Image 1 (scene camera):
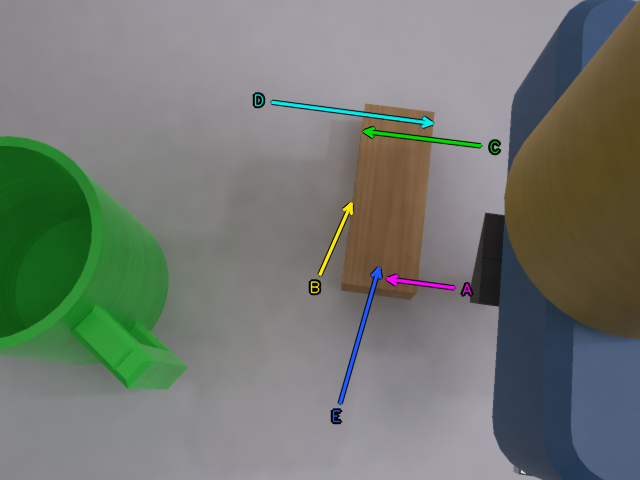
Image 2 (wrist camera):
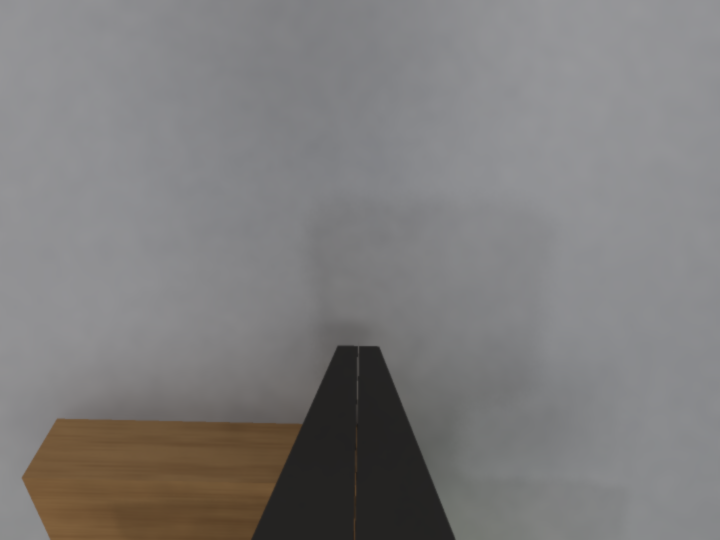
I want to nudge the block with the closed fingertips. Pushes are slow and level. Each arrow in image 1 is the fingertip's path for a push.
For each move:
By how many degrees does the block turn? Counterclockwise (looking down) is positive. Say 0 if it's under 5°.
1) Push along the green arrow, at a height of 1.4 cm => 40
